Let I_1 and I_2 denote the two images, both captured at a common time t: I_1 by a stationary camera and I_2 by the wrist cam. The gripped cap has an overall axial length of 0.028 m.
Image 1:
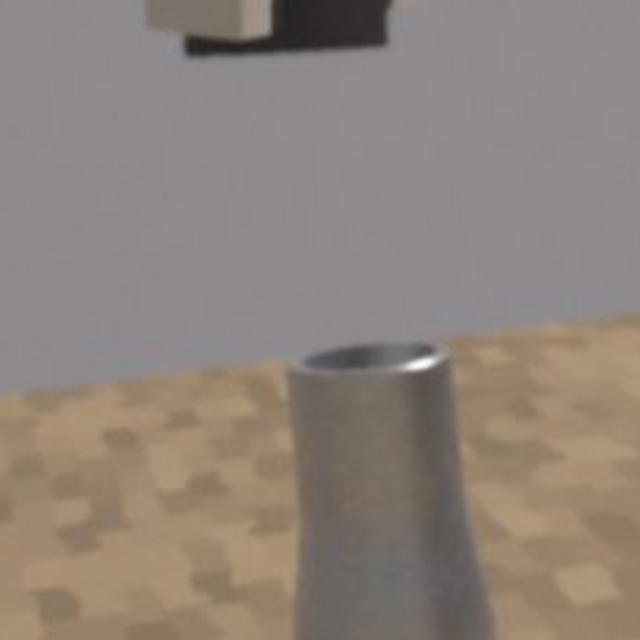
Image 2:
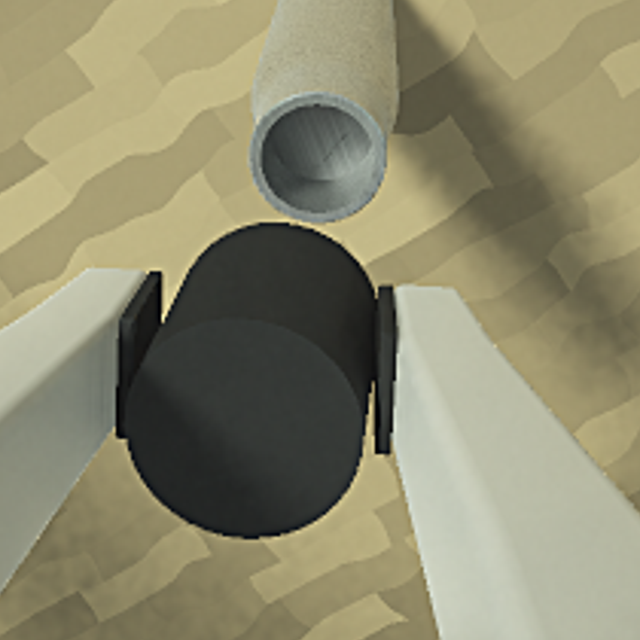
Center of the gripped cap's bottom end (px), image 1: (286,51)
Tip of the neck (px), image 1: (368,356)
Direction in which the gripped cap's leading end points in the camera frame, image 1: [0.05, 1.00, 0.00]
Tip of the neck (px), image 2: (317,159)
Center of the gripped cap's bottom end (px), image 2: (278,317)
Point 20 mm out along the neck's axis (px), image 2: (311,209)
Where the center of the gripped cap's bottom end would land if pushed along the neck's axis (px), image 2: (294,216)
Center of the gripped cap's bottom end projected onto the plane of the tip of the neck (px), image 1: (316,351)
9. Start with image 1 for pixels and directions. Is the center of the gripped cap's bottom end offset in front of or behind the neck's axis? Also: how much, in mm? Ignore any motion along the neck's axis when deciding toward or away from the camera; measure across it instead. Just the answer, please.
Behind, 6 mm
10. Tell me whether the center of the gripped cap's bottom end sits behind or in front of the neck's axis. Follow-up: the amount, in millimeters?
Behind, 6 mm
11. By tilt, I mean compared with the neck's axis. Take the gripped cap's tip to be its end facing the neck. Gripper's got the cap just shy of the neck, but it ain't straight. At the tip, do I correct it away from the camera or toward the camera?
Away
